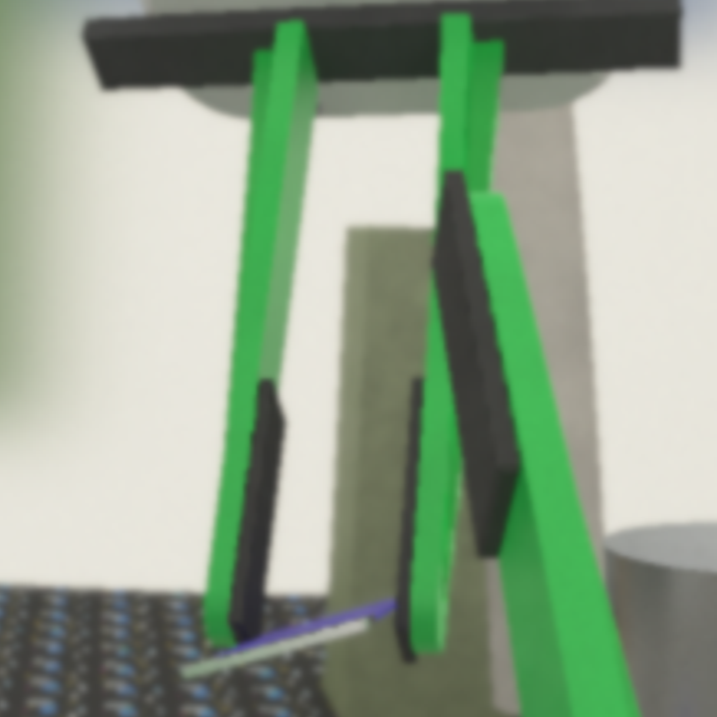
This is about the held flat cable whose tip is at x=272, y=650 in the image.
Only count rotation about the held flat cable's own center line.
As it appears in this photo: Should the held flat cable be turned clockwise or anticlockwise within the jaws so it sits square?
clockwise

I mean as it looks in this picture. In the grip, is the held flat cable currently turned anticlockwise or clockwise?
anticlockwise
